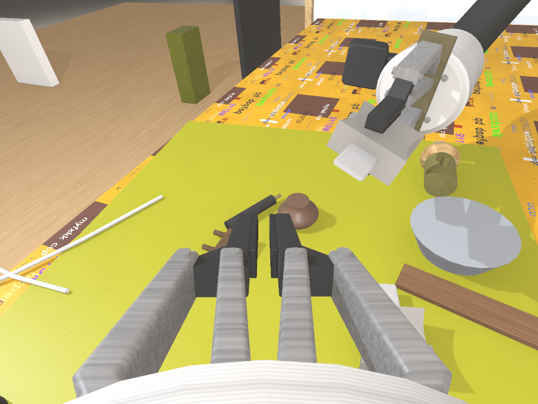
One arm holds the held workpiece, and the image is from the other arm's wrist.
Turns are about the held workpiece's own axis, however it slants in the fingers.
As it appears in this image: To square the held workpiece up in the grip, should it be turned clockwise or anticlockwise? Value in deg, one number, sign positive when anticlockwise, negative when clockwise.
13
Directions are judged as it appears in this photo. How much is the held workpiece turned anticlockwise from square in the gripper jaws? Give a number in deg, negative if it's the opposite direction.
-13
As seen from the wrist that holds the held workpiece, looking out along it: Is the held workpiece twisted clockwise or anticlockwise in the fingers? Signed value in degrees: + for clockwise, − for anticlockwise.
-13
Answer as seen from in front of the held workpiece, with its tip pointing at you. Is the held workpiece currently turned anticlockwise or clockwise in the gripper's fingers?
clockwise
